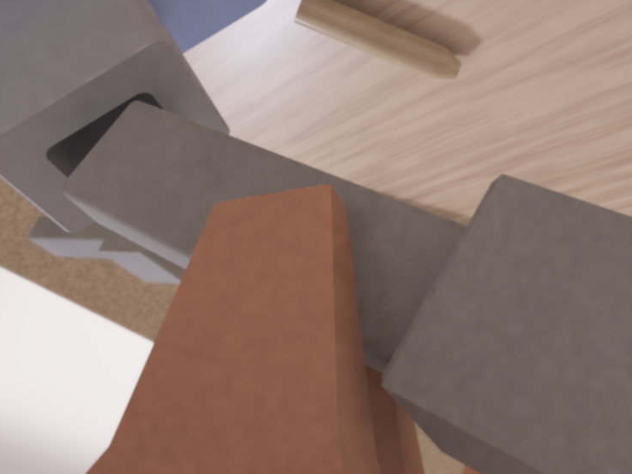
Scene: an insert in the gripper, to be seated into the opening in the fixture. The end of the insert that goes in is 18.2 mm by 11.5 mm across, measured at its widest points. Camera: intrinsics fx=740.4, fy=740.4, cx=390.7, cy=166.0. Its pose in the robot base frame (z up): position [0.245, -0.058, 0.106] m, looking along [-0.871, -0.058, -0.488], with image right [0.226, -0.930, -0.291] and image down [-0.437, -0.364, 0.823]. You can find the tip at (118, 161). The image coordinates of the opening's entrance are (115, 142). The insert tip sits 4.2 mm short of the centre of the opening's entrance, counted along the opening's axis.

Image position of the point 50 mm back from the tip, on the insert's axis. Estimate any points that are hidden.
(378, 279)

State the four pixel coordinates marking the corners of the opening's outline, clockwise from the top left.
(40, 153), (146, 88), (182, 133), (84, 194)

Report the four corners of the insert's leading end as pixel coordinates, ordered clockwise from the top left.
(134, 99), (169, 138), (102, 223), (60, 187)

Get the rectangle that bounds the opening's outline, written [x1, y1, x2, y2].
[40, 88, 182, 194]

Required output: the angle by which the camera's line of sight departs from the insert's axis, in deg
42 deg

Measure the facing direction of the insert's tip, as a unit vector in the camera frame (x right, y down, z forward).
[-0.82, -0.29, 0.49]

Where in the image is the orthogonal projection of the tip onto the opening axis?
(122, 158)

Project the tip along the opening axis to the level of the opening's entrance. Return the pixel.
(110, 145)

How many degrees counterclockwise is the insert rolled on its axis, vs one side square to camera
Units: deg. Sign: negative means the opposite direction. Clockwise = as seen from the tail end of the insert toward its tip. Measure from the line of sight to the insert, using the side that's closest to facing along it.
-15

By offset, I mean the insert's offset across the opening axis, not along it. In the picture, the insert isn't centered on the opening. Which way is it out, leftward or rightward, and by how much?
Leftward, 0.7 mm

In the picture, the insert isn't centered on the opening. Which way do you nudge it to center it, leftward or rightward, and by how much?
Rightward, 0.7 mm

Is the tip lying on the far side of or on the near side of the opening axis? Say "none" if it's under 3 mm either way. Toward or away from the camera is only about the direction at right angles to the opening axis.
none

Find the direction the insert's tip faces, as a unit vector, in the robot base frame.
[-0.48, 0.84, -0.24]

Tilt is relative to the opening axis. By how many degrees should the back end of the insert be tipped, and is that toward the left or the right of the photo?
26°, toward the left.

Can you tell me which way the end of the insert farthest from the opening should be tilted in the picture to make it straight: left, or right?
Left

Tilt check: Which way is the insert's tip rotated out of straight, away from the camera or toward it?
The tip is rotated 9° away from the camera.

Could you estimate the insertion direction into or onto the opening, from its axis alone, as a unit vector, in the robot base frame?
[-0.36, 0.66, -0.66]

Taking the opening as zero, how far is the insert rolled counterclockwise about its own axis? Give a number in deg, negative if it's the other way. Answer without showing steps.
2

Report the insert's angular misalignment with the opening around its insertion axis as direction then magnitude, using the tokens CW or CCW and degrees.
CCW 2

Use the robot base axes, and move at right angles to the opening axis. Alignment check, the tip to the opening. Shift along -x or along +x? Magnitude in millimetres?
+x, 0.3 mm
